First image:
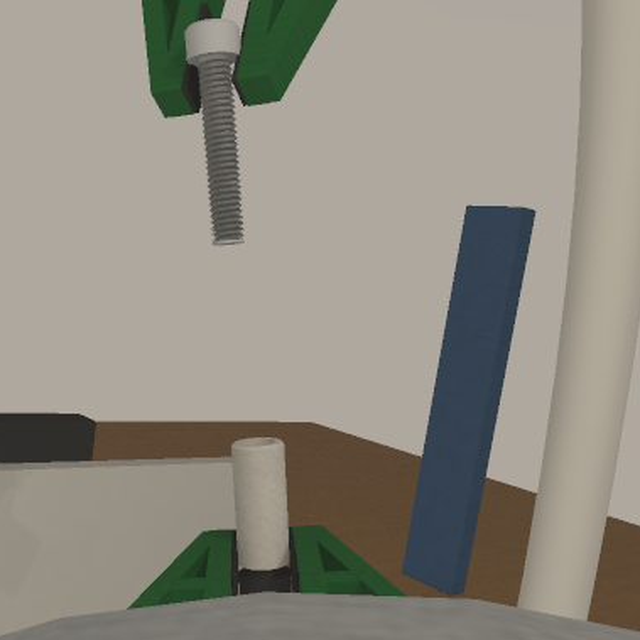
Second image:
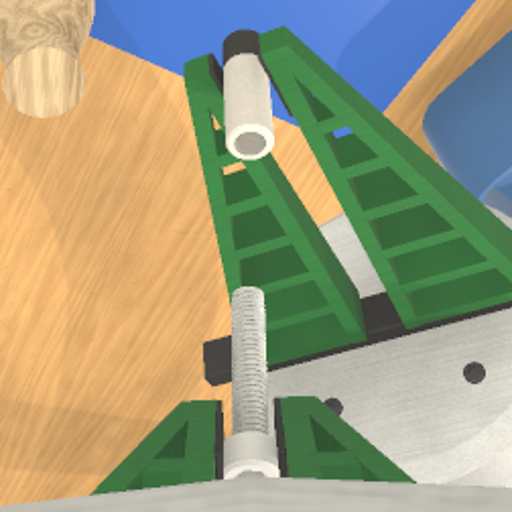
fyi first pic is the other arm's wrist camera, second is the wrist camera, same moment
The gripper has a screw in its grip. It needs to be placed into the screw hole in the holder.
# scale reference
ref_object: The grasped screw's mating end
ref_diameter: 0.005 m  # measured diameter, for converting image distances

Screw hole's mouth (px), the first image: (257, 441)
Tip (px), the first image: (228, 244)
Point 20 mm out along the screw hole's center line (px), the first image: (250, 311)
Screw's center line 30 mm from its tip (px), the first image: (211, 29)
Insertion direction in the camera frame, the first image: [0.06, 0.99, 0.14]
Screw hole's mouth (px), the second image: (250, 143)
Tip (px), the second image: (248, 296)
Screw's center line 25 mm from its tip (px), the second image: (250, 442)
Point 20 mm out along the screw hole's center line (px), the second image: (255, 232)
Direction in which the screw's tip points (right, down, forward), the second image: [0.02, -0.73, 0.69]
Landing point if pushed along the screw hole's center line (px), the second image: (240, 157)
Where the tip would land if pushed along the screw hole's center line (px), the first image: (240, 445)

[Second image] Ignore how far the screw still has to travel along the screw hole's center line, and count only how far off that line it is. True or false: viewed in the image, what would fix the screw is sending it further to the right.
True

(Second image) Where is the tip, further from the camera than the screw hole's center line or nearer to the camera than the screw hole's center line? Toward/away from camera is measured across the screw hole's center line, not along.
Further

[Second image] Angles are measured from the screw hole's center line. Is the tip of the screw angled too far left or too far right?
Too far right

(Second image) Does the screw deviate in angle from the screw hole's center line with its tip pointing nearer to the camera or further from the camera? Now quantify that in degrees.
Further, 1°

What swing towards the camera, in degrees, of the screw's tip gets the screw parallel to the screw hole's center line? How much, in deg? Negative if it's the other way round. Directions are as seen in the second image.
1
